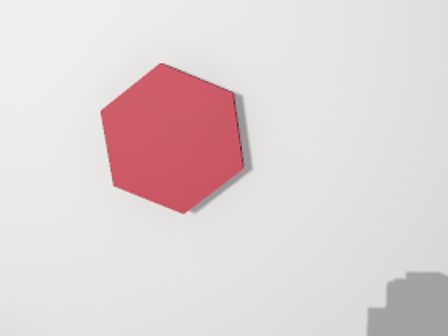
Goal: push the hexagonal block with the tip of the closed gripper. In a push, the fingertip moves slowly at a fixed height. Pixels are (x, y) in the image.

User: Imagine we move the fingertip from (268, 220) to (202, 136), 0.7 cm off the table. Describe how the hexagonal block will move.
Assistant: It slides, and turns counterclockwise by about 25° (seen from above).
